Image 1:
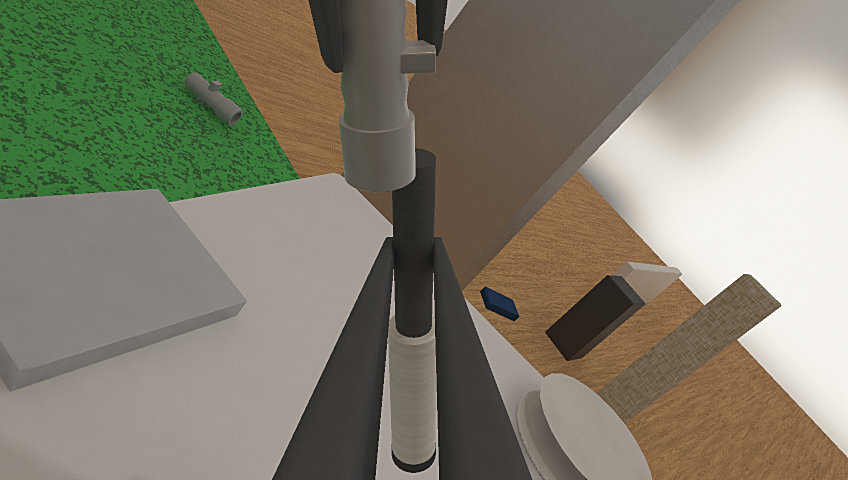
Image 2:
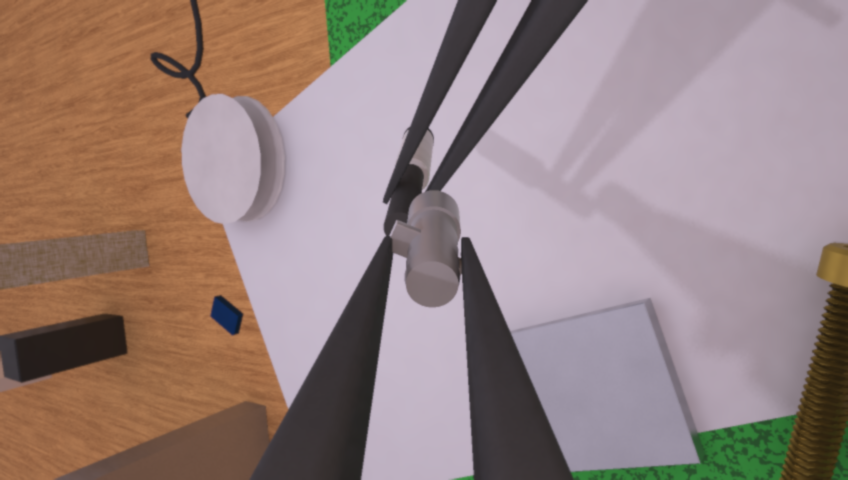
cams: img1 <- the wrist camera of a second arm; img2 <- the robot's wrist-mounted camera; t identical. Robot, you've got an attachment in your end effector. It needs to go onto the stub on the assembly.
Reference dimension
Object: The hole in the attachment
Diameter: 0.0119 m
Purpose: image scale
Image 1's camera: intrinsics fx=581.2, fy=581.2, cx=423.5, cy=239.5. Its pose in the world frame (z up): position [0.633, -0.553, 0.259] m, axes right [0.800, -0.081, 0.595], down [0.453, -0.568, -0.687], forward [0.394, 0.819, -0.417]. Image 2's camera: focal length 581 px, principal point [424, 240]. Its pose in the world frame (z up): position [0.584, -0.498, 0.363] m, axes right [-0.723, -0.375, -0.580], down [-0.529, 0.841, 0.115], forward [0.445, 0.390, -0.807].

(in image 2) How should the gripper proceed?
Shift the attachment 10 mm to the left and 7 mm away from the viewer. Then slide it straight on.
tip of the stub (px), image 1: [413, 158]
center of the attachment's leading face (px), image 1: [380, 175]
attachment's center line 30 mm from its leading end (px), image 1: [372, 46]
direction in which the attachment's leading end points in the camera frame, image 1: [0.01, 0.83, 0.56]
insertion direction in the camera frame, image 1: [-0.01, 0.82, 0.57]
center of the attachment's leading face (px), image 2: [434, 213]
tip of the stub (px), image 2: [399, 227]
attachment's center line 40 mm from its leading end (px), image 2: [432, 270]
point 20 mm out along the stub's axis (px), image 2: [394, 253]
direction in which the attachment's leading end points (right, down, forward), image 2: [0.03, -0.42, 0.91]
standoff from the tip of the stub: 0 mm
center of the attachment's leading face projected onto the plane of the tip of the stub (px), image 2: [434, 213]
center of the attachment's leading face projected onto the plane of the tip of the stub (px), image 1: [380, 176]
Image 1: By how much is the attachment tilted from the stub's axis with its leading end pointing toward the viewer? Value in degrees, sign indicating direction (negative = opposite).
0
